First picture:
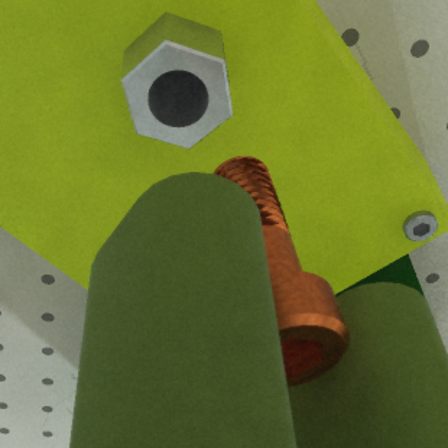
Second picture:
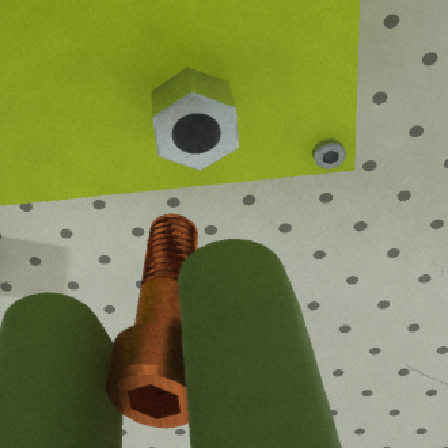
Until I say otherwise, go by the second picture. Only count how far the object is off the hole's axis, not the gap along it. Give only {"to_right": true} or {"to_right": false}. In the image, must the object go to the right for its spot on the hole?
{"to_right": true}

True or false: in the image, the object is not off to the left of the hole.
False

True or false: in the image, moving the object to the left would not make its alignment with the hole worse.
False

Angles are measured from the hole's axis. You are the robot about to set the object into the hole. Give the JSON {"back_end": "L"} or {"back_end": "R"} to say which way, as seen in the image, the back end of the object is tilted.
{"back_end": "L"}

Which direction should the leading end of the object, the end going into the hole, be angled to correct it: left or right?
left

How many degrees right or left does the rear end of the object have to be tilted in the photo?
8° right.

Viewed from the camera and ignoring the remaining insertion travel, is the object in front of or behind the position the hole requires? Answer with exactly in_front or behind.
behind

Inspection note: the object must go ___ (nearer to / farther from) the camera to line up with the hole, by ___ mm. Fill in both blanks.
Nearer to, 5.2 mm

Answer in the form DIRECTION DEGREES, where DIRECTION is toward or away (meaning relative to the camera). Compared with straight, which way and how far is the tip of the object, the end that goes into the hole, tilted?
toward 2

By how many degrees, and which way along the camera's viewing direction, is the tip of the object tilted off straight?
2° toward the camera
